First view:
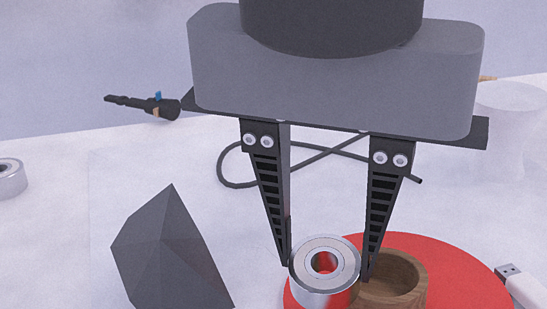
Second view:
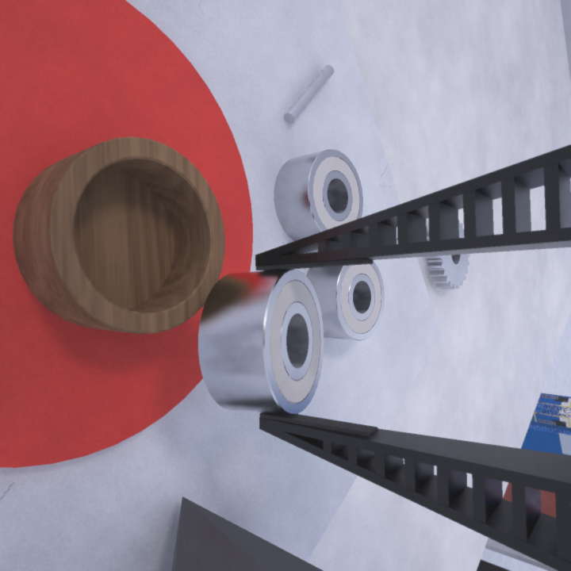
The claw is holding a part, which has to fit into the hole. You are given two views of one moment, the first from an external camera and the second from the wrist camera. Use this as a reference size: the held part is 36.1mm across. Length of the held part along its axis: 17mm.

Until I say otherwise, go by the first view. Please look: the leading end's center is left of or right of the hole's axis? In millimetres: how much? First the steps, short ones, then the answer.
Leading end at (325, 282), hole at (383, 273)
Gap along the axis ≈ 6.1 mm
Pushed straight in, it lands at (325, 291)
Its miss has a component of 57.7 px left
Scale that way ≈ 1.93 px/mm
Offset = 57.7 / 1.93 = 29.9 mm
Answer: 29.9 mm left
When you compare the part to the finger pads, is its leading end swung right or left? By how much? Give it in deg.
1° left
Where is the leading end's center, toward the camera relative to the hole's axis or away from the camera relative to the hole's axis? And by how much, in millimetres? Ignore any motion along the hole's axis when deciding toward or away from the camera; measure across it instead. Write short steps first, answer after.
The first view: leading end at (325, 282), hole at (383, 273)
The second view: leading end at (238, 340), hole at (151, 236)
Let g be the gap along the axis, d the offset away from the first view's camera, and s the offset to the right in the first view
s ≈ -29.9 mm
In the first view it looks -7.4 mm out along the axis: 0.78 g + 0.63 d + 0.04 s = -7.4
In the second view it looks 17.6 mm out along the axis: 0.54 g - 0.84 d + 0.02 s = 17.6
Solving: g = 6.3 mm, d = -17.6 mm
Answer: 17.6 mm toward
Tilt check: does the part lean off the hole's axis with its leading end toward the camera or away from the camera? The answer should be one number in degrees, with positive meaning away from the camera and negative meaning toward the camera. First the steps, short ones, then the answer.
If it were straight, the part would be seen about 50° from end-on
It's seen about 33° from end-on
Its rear end leans 50 - 33 = 17° toward the camera, so its leading end points away from the camera
Answer: 17
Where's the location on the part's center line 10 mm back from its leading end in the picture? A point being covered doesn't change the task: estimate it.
(324, 271)
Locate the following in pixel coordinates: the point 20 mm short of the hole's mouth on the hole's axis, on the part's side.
(385, 242)
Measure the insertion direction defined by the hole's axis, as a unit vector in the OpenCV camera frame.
[0.03, 0.88, 0.47]
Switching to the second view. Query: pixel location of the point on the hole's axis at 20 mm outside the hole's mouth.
(203, 229)
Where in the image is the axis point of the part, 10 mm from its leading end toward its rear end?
(272, 340)
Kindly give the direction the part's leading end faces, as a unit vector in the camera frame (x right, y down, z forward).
[-0.90, 0.05, 0.43]
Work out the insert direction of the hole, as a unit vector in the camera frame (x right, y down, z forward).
[-0.74, 0.01, 0.68]
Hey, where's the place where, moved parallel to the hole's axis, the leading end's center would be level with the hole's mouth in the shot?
(223, 338)
